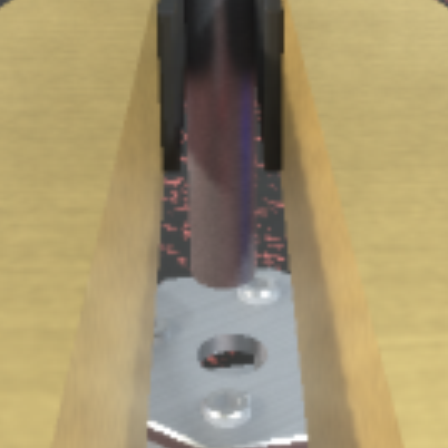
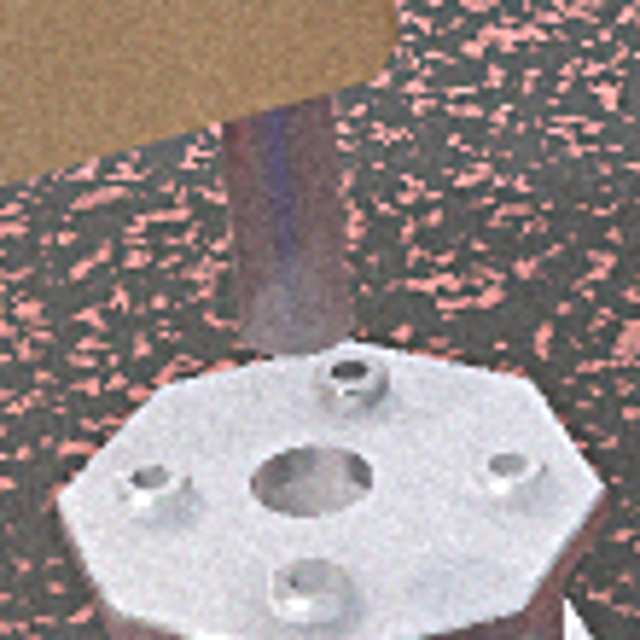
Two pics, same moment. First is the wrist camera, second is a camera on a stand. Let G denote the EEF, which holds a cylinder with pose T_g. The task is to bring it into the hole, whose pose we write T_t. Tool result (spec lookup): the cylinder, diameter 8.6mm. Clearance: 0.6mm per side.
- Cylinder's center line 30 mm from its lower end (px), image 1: (220, 59)
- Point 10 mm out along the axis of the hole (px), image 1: (231, 295)
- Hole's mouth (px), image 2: (312, 480)
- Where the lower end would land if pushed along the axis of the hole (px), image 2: (309, 474)
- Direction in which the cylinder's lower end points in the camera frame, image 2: [0.00, 0.82, 0.57]
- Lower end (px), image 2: (296, 327)
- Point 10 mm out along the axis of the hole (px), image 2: (302, 376)
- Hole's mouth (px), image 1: (232, 354)
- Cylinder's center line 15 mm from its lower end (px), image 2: (281, 159)
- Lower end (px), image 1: (223, 271)
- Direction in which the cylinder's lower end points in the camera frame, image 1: [0.00, 0.94, 0.33]
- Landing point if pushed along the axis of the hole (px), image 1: (225, 354)
